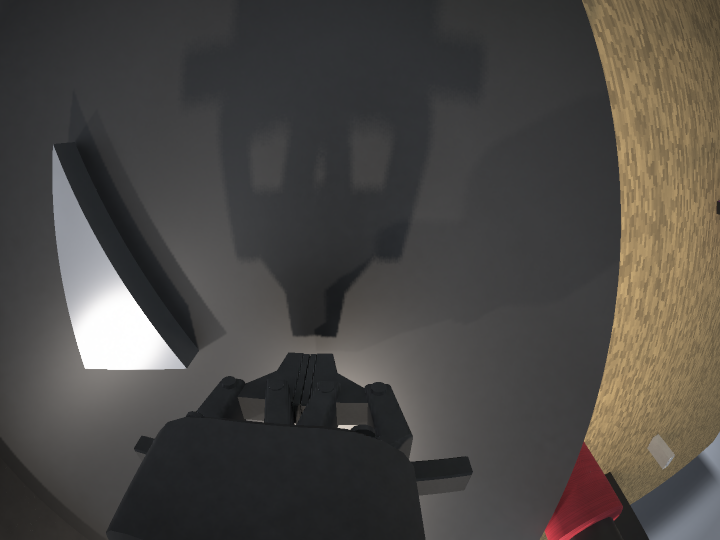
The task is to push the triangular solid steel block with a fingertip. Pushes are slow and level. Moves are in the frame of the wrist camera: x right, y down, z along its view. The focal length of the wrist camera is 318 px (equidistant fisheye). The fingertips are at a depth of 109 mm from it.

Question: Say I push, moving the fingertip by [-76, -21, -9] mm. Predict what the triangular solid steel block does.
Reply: It slides, and turns clockwise by about 25° (seen from above).

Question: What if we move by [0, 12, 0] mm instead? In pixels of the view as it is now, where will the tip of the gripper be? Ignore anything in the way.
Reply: [312, 395]

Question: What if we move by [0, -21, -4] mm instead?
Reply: [308, 306]

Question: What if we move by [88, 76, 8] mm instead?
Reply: [504, 494]
